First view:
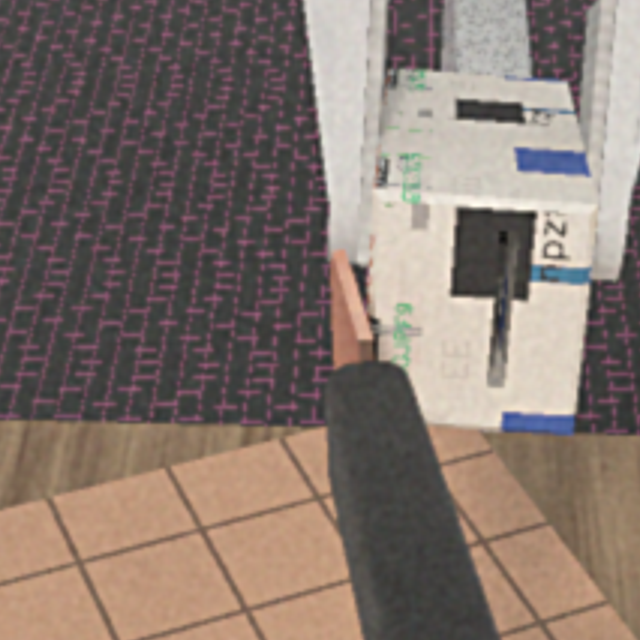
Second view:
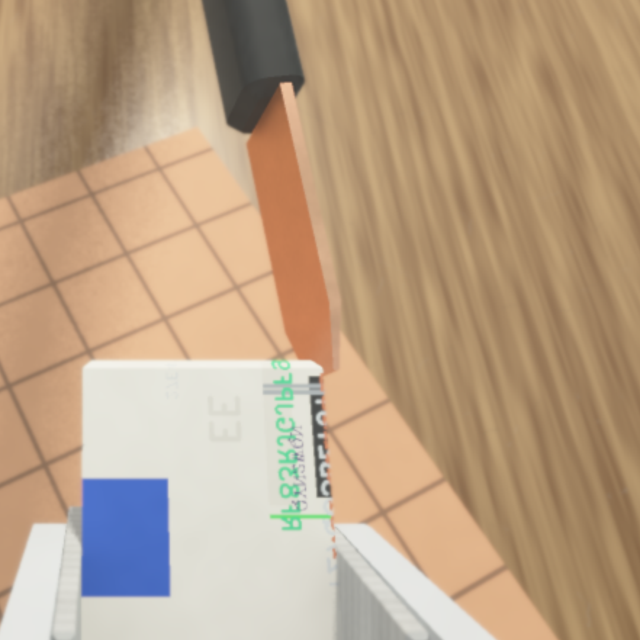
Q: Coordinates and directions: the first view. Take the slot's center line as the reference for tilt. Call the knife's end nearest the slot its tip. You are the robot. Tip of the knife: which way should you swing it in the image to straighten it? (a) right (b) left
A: a

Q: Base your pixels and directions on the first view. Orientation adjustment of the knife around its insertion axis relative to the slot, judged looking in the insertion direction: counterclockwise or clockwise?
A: clockwise

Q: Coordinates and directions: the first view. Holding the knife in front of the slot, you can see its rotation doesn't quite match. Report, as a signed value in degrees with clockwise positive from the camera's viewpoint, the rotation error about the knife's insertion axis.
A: -4 degrees

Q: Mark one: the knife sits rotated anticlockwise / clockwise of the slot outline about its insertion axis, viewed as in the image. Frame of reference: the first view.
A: anticlockwise

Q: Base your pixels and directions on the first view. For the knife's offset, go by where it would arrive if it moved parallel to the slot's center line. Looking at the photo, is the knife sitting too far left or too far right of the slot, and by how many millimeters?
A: Too far left, 21.4 mm
